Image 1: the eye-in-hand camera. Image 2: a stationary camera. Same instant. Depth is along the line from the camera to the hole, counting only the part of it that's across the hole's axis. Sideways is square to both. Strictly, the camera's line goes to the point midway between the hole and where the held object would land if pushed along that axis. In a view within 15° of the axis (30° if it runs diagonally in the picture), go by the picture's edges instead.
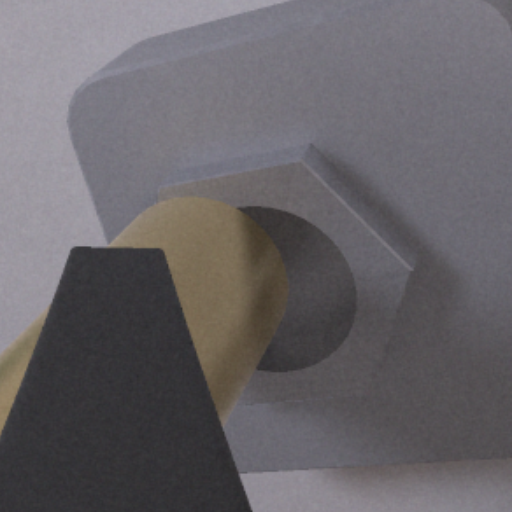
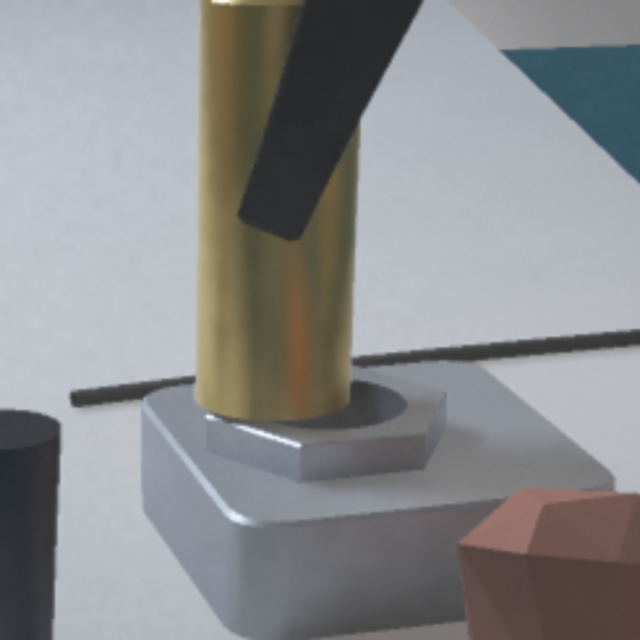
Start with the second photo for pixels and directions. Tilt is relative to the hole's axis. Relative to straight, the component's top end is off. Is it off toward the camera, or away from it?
away
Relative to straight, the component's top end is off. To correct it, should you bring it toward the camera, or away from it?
toward
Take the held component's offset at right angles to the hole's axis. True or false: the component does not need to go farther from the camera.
True
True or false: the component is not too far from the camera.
False
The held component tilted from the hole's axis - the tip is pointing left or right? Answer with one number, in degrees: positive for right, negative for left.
0
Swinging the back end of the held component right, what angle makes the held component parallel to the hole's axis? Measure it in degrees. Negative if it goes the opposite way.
0
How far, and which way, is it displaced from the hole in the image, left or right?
13.4 mm left
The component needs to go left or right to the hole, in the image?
Right
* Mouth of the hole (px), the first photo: (263, 291)
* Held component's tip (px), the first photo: (199, 280)
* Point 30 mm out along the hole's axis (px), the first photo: (221, 364)
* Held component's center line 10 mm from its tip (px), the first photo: (184, 300)
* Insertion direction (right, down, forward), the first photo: [0.38, -0.40, 0.83]
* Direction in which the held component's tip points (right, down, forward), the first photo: [0.37, -0.36, 0.85]
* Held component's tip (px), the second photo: (272, 398)
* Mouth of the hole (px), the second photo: (327, 403)
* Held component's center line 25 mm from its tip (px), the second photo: (274, 295)
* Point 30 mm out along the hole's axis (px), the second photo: (331, 280)
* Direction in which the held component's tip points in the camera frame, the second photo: [0.02, 0.90, 0.43]
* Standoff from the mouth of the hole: 1.0 mm
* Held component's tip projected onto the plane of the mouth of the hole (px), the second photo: (272, 401)
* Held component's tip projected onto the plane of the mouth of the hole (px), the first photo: (200, 278)
